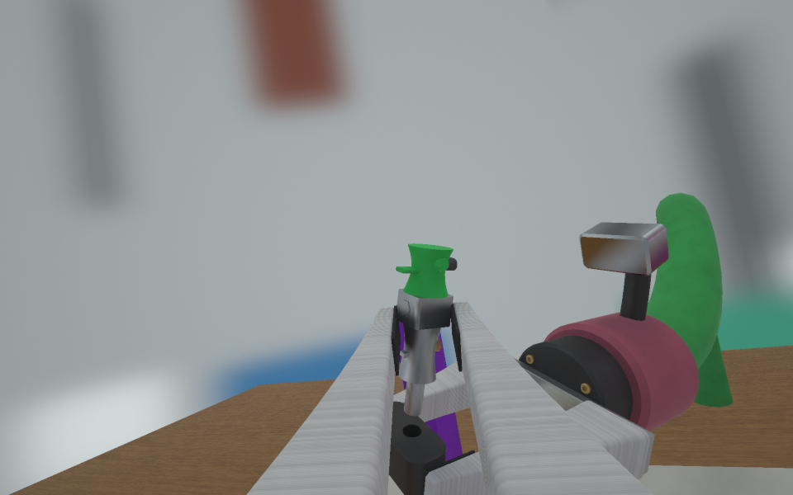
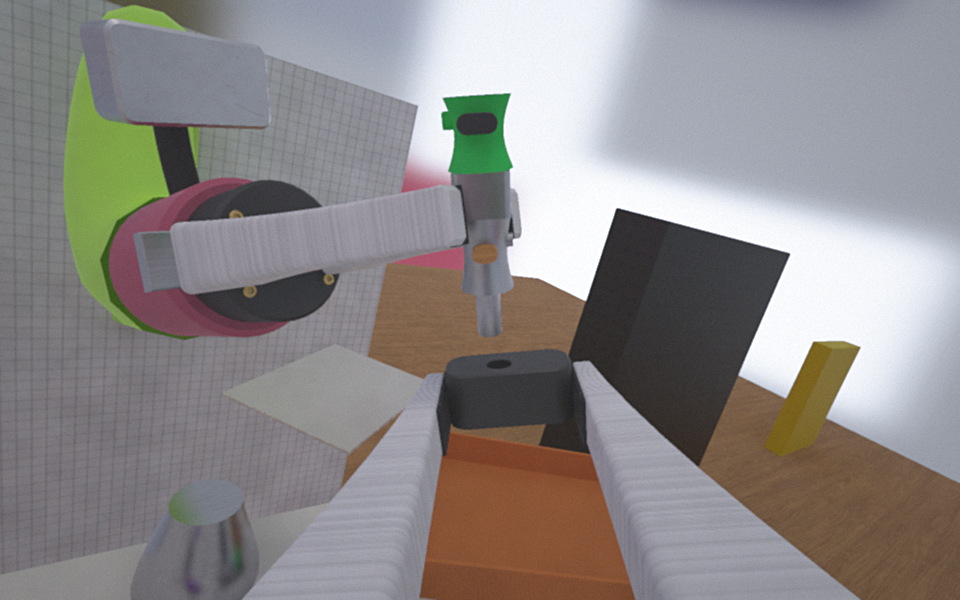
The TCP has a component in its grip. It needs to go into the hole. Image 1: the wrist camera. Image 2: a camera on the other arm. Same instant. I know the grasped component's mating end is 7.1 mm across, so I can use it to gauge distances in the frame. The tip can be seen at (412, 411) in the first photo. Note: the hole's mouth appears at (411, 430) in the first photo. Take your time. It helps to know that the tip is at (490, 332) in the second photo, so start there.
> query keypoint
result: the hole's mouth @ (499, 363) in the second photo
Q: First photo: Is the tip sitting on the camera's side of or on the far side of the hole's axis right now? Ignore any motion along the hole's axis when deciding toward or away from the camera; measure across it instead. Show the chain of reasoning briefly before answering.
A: The first photo: tip at (412, 411), hole at (411, 430)
The second photo: tip at (490, 332), hole at (499, 363)
Let g be the gap along the axis, d the offset away from the first photo's camera, and s the offset to the right in the first photo
s ≈ 0.4 mm
In the first photo it looks 6.7 mm out along the axis: 0.79 g + 0.62 d = 6.7
In the second photo it looks 9.7 mm out along the axis: 0.93 g - 0.21 d - 0.3 s = 9.7
Solving: g = 10.1 mm, d = -2.1 mm
Answer: camera's side

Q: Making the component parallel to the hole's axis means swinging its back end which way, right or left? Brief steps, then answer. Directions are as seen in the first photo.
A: Tip at (412, 411)
50 mm back along its center line: (426, 286)
If it were straight, that would be at (412, 289)
The difference has a component of 14.5 px right
At about 2.71 px/mm, that's 14.5 / 2.71 = 5.4 mm
Its back end leans asin(5.4 / 50) = 6° that way, so its tip points left
Answer: left

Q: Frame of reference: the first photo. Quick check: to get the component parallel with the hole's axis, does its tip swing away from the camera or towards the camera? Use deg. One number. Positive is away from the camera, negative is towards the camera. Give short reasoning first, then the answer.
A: If it were straight, the component would be seen about 54° from end-on
It's seen about 62° from end-on
Its back end leans 62 - 54 = 8° away from the camera, so its tip points towards the camera
Answer: 8
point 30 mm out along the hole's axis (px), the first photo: (411, 362)
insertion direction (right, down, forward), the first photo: [0.01, 0.98, 0.22]
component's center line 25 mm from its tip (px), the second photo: (485, 251)
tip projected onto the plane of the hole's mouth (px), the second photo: (493, 363)
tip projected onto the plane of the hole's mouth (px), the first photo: (412, 433)
